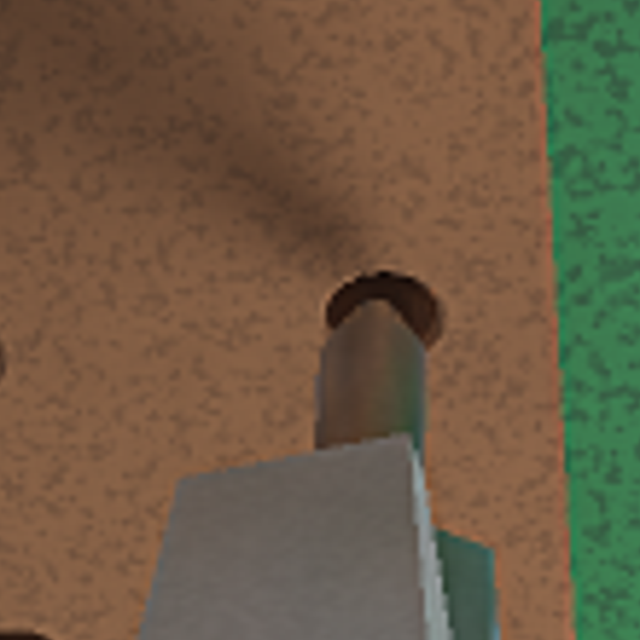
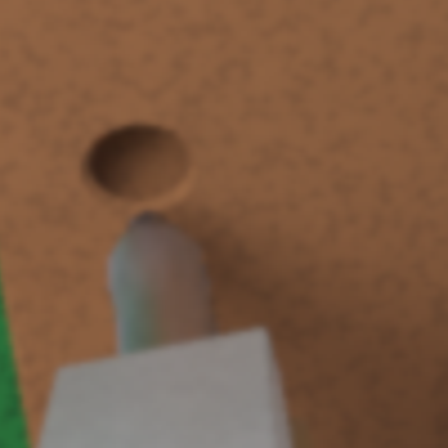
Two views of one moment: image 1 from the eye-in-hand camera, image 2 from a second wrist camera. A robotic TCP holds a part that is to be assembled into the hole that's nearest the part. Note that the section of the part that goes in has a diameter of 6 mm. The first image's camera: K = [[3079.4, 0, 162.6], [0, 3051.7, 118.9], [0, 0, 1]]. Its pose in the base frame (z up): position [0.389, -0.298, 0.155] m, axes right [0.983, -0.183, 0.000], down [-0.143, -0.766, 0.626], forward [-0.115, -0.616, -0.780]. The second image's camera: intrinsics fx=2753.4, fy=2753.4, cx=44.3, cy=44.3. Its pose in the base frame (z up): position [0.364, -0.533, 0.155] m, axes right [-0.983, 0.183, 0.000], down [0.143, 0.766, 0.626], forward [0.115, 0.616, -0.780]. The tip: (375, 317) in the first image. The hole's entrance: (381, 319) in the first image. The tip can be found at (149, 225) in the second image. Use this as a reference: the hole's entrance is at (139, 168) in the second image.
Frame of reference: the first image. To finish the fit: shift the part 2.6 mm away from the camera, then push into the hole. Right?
Not yet. Swing the part's back end 5 degrees right, pivoting on its tip. Then make that move, and push it straight in.
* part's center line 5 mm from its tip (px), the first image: (373, 377)
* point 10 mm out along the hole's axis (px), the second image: (144, 278)
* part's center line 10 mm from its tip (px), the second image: (167, 337)
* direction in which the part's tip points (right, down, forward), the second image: [-0.08, -0.62, 0.78]
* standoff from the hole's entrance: 2.6 mm
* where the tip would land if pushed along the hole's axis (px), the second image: (147, 198)
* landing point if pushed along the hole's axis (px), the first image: (373, 287)
